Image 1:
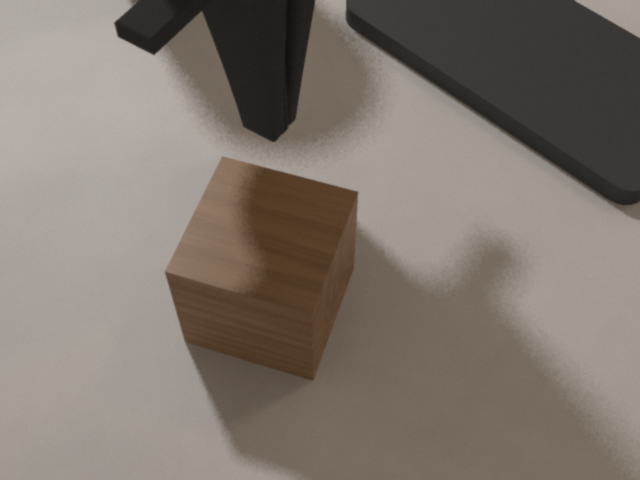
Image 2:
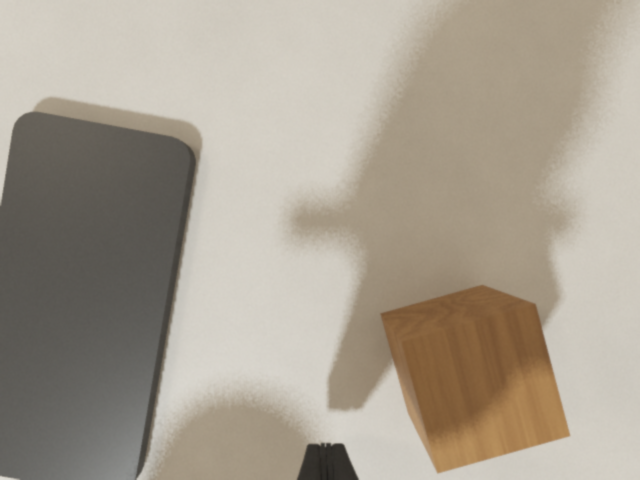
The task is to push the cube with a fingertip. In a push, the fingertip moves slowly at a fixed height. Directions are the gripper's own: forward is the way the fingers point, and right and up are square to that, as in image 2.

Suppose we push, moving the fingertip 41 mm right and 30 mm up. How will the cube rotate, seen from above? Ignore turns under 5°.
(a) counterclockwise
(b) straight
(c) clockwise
b

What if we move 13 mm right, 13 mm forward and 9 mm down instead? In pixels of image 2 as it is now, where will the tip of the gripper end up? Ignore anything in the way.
(356, 463)
